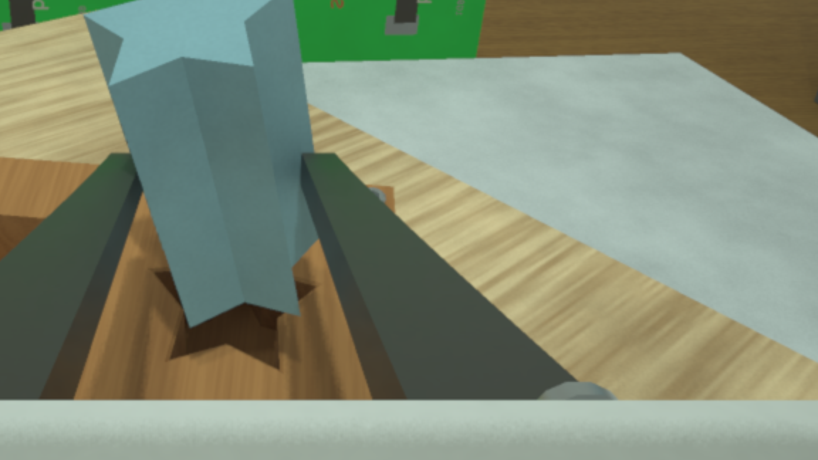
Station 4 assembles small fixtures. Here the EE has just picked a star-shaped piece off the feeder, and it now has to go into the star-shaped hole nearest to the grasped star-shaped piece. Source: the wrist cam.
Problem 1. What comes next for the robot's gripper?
Tilt the star-shaped piece's back end 10 degrees to the right, pivoting on its tip. Roll it 6 degrees clockwise, as seen from its back end. Shift the star-shaped piece 2.4 mm to the left and 5.9 mm away from the viewer. Then slide it straight in.
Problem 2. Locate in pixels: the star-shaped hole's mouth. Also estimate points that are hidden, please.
(231, 299)
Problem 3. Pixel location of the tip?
(243, 261)
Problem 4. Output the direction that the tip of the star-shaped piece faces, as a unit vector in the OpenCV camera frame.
[0.17, 0.75, 0.64]
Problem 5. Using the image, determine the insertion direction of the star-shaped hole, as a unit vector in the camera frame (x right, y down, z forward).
[0.00, 0.75, 0.66]
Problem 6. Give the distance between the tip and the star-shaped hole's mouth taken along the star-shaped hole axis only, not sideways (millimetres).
21.0 mm
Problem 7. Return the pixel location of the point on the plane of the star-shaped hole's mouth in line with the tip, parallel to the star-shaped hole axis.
(242, 322)
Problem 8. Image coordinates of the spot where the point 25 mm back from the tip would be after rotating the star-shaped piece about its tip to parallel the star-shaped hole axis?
(245, 173)
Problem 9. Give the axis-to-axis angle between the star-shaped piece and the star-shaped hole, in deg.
10 degrees
